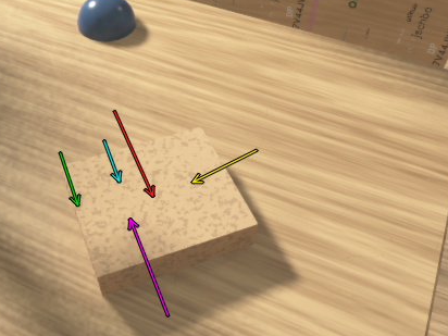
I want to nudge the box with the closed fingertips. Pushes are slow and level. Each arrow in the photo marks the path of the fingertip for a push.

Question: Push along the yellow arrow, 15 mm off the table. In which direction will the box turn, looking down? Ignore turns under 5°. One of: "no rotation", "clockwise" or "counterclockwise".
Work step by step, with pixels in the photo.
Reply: The push goes from [256, 150] to [192, 182].
In the photo, it goes mostly left.
The center of mass is at [155, 204].
The push's line passes through the center of mass.
Pushing left, through the center of mass, slides it with almost no turn.
Answer: no rotation
